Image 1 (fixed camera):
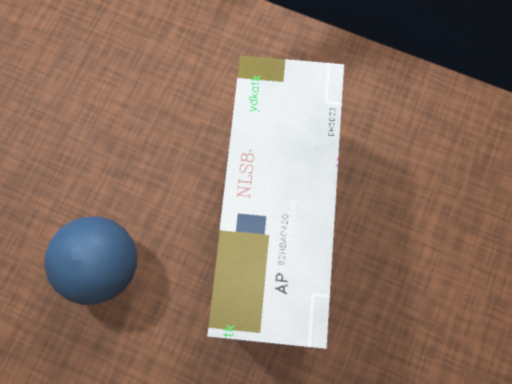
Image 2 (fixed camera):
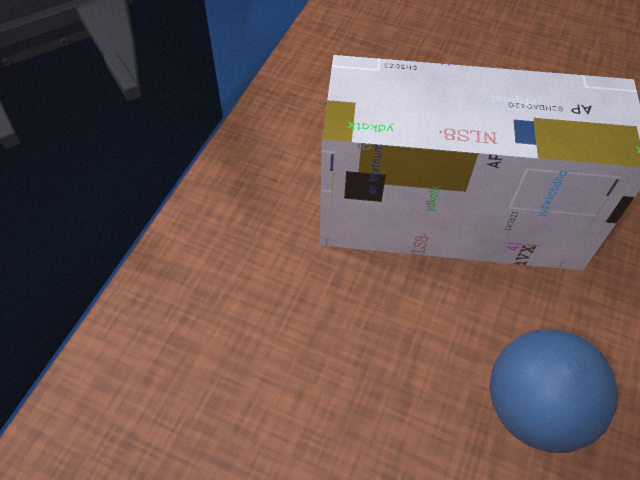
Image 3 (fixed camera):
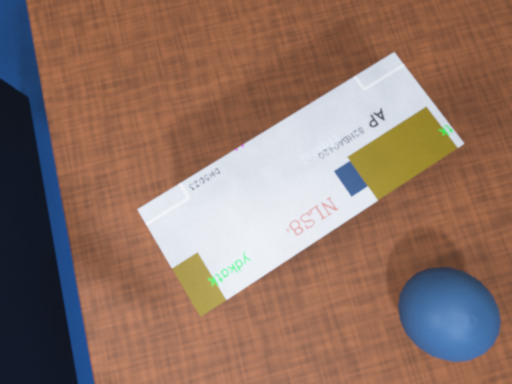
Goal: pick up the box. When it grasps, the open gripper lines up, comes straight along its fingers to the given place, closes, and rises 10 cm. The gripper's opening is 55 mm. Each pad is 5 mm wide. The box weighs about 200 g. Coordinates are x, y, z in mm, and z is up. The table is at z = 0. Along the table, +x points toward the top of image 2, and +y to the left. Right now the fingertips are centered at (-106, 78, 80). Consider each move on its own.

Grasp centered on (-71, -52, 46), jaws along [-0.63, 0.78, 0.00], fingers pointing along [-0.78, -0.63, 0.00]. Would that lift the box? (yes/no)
no

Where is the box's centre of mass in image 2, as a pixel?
(465, 168)

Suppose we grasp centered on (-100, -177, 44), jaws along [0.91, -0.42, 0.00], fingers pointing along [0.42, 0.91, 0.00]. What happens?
A finger hits the box on the way in.

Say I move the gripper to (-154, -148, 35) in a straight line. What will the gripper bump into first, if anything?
The box
